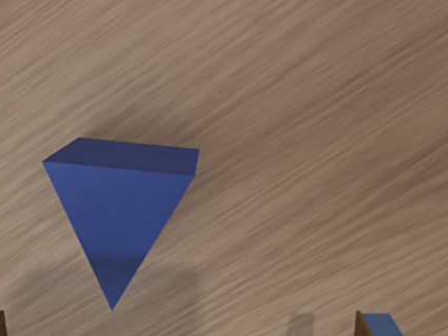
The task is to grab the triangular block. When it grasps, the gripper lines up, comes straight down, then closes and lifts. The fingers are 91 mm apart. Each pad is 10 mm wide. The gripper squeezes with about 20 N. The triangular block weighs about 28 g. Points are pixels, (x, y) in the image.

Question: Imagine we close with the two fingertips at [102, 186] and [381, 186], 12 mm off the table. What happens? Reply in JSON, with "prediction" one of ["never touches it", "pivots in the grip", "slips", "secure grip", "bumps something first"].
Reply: {"prediction": "bumps something first"}
